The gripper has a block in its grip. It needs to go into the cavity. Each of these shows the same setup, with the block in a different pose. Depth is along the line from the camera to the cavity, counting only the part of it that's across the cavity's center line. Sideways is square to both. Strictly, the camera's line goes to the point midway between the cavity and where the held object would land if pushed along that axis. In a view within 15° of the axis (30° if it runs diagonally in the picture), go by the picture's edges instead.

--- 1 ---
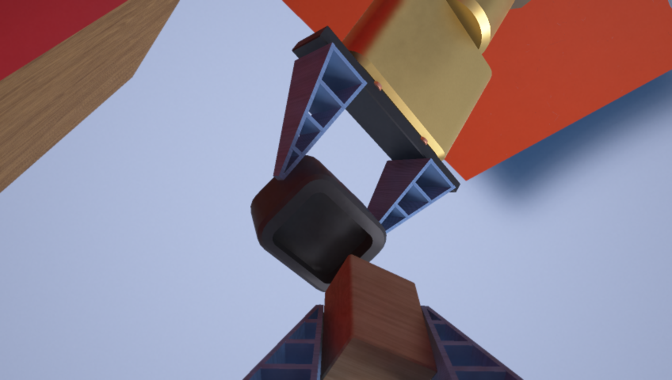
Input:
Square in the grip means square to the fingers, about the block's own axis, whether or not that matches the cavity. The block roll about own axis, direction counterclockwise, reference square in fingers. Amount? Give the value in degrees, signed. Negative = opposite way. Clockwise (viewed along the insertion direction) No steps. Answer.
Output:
-27.4
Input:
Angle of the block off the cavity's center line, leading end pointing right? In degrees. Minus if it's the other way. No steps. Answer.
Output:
16.0
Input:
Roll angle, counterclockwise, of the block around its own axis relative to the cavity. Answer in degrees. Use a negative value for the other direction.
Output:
20.1
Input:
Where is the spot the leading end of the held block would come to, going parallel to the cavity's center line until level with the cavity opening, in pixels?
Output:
(359, 271)
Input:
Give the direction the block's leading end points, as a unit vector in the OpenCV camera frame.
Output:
[0.01, -0.40, 0.91]

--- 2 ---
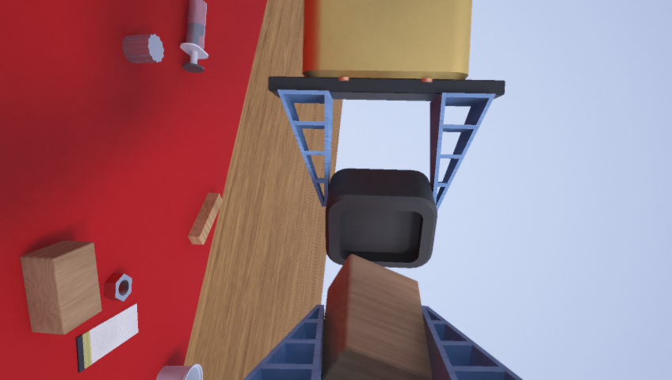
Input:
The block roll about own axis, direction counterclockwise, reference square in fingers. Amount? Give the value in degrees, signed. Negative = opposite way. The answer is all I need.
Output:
-25.2
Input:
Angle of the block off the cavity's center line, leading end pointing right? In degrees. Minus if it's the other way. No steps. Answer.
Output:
0.0
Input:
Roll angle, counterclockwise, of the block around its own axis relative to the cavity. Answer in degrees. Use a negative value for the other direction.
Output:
-25.3
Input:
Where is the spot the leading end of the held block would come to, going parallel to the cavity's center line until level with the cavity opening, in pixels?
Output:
(371, 245)
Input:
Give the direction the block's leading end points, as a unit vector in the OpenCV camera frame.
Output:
[0.06, -0.49, 0.87]

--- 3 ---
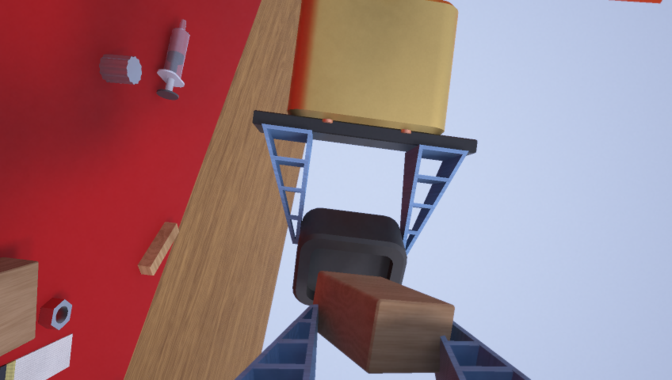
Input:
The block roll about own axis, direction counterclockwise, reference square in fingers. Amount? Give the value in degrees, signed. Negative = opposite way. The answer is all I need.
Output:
-10.3
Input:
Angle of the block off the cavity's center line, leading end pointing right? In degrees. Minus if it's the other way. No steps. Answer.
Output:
-27.2
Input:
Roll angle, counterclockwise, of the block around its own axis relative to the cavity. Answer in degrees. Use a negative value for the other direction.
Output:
-8.2
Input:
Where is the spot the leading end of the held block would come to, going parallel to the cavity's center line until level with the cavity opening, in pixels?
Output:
(346, 272)
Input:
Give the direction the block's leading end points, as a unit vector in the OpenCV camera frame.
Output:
[-0.44, -0.02, 0.90]

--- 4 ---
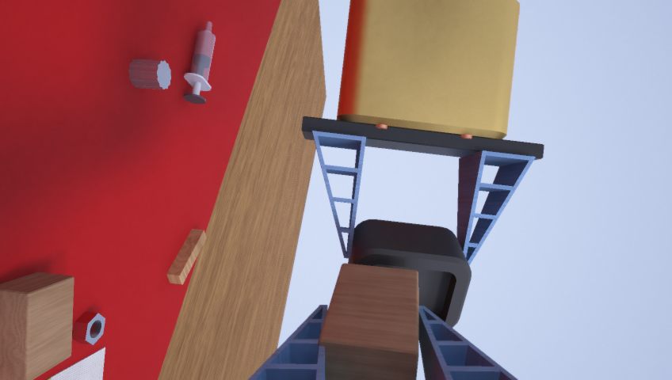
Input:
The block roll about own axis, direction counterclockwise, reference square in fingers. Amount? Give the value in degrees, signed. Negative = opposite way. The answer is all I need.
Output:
-0.1
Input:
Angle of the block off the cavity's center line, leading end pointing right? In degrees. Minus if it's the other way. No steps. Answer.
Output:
8.0
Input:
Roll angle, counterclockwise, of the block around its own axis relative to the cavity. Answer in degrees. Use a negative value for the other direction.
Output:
6.1
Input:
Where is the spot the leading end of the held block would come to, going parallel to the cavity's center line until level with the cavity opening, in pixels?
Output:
(377, 282)
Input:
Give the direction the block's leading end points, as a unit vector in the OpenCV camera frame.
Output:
[0.17, -0.37, 0.91]
